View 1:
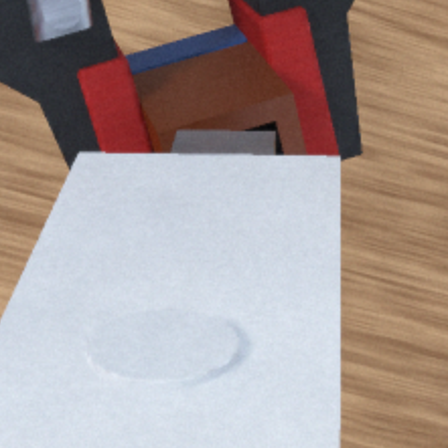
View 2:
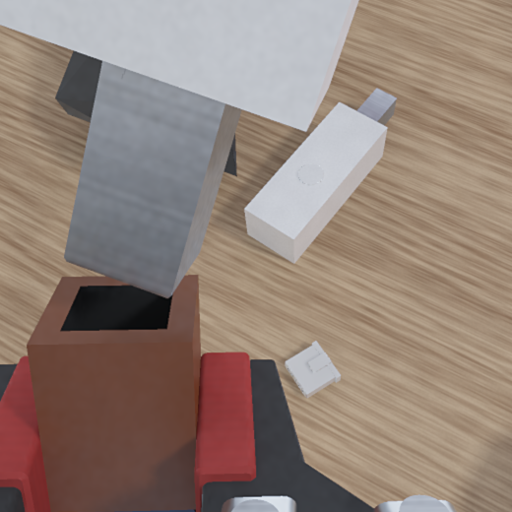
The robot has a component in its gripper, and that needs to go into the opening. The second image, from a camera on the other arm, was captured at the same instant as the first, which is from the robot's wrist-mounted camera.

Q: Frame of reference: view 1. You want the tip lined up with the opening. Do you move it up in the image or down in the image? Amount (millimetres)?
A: 3.5 mm down
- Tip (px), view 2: (135, 259)
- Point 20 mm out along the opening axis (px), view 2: (106, 125)
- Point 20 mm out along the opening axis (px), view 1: (285, 243)
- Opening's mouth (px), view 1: (241, 175)
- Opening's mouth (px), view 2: (121, 306)
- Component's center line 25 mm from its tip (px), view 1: (209, 270)
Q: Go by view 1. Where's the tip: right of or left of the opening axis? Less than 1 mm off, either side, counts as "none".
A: Left
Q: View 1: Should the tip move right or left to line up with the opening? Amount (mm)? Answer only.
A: 3.2 mm right
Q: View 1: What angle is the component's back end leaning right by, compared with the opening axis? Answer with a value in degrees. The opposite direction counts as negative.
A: -17
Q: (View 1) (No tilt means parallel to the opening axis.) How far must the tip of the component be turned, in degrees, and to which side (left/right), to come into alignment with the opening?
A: 17 degrees, left
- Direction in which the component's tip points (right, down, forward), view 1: [-0.02, -0.43, 0.90]
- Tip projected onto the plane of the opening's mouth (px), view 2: (139, 323)
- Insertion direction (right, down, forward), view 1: [-0.31, -0.42, 0.85]
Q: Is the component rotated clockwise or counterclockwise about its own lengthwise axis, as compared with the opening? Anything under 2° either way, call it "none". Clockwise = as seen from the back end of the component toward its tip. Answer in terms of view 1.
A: Clockwise
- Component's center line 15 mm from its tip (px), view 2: (170, 118)
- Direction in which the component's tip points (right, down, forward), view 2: [-0.29, 0.86, 0.43]
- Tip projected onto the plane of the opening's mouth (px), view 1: (213, 151)
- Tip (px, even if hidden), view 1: (227, 174)
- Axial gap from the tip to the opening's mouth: 7.3 mm
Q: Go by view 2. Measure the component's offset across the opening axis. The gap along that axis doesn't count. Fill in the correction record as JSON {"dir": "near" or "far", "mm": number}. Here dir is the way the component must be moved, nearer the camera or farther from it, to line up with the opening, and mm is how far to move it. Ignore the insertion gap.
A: {"dir": "far", "mm": 4.4}
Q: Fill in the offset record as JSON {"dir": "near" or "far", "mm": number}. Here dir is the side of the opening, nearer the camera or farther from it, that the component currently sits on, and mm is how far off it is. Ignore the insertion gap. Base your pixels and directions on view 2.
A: {"dir": "near", "mm": 4.4}
